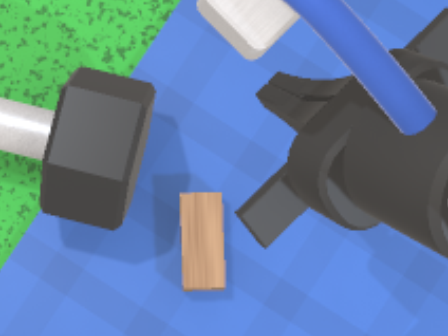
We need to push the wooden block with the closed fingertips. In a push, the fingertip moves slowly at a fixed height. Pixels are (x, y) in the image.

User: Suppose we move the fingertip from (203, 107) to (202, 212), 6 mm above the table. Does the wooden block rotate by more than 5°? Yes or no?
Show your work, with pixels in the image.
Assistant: In the image, it goes mostly down.
The center of mass is at (202, 241).
The push's line passes through the center of mass.
Pushing down, through the center of mass, slides it with almost no turn.
Answer: No
